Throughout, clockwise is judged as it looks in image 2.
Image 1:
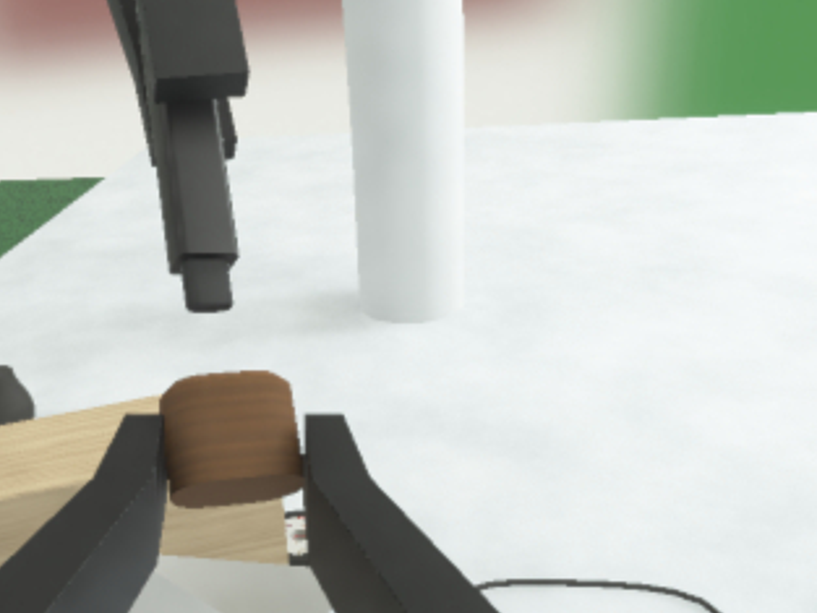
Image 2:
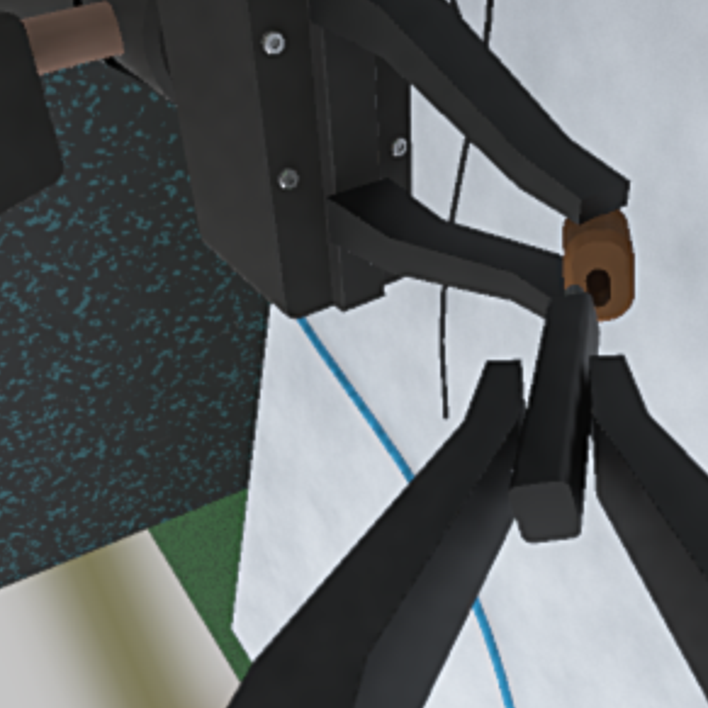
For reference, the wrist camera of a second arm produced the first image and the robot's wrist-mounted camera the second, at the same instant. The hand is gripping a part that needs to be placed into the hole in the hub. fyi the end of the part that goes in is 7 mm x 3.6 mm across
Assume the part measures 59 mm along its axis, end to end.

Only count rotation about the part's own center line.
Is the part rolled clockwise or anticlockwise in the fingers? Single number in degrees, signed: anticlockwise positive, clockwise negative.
10
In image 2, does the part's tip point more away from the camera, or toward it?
Away
